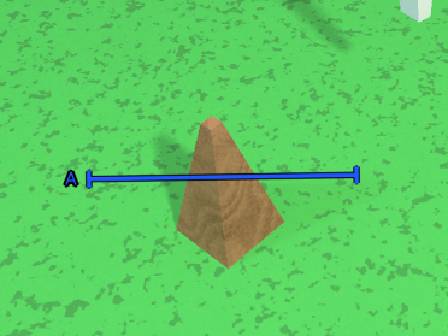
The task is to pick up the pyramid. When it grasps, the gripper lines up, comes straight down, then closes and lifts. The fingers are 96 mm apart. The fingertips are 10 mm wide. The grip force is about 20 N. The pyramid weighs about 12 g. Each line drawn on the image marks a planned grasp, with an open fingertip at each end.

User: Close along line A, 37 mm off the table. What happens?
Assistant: It slips out as the fingers close.
